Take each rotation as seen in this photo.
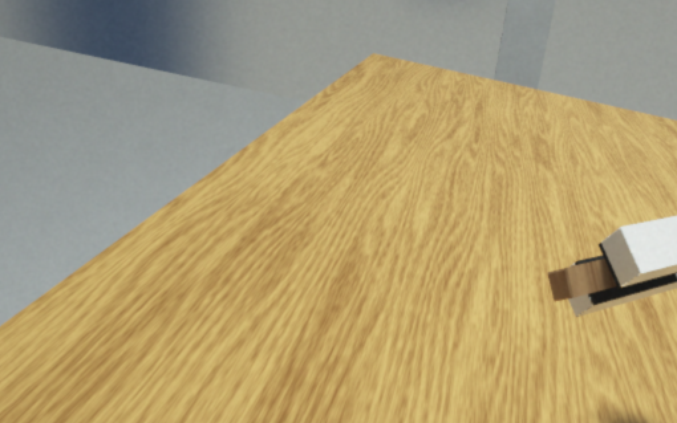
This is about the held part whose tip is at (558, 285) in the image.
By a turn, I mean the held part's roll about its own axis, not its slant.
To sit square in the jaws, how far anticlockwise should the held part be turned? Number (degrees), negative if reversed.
+16

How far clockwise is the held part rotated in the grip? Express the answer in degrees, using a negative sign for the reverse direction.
+16

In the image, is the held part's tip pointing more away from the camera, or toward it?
toward
